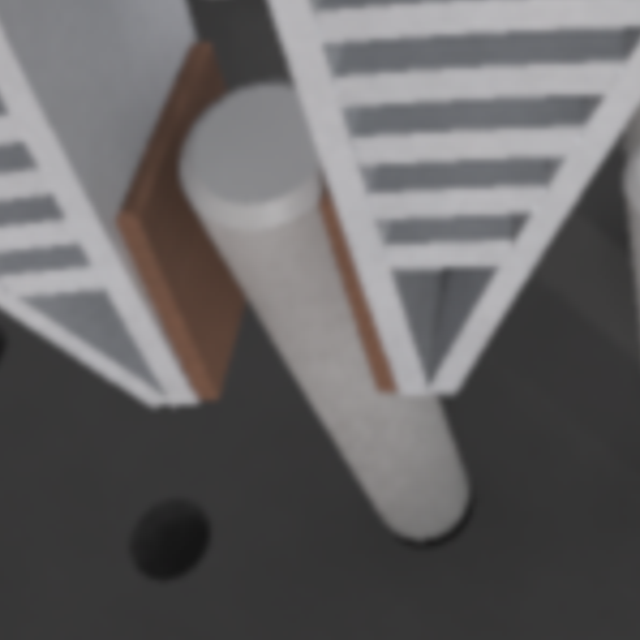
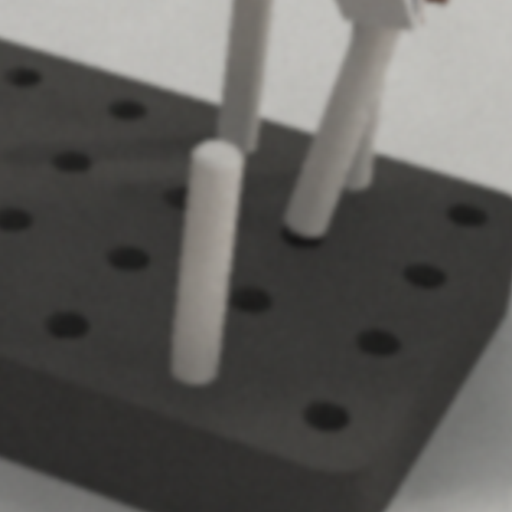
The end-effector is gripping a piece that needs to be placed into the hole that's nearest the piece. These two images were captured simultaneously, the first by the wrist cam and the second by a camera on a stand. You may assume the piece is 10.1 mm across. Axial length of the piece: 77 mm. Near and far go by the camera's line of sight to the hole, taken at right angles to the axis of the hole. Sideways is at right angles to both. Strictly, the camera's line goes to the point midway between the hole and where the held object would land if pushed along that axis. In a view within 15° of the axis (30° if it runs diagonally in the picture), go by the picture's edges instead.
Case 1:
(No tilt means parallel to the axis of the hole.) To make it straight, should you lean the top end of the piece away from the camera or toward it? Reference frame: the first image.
away

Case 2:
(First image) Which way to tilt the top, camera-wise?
Away from the camera.
